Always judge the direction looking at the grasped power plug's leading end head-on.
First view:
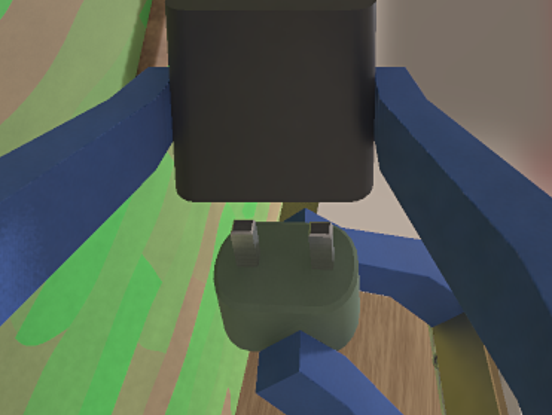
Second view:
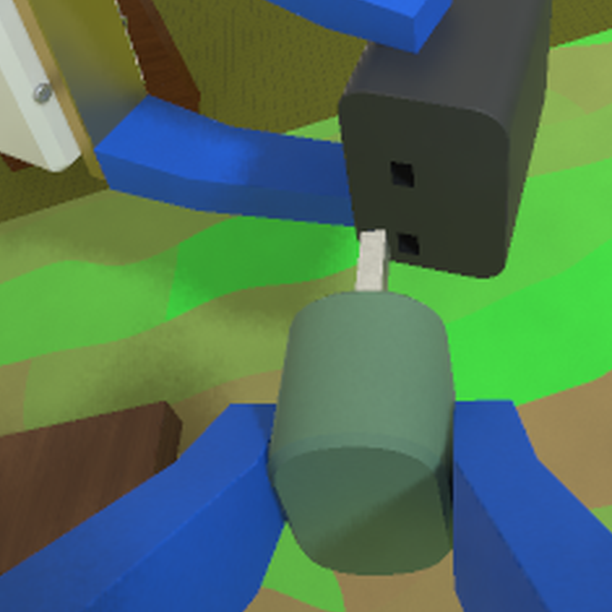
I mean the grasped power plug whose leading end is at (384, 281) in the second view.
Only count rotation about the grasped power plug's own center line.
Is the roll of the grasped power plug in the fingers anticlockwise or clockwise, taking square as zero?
Clockwise
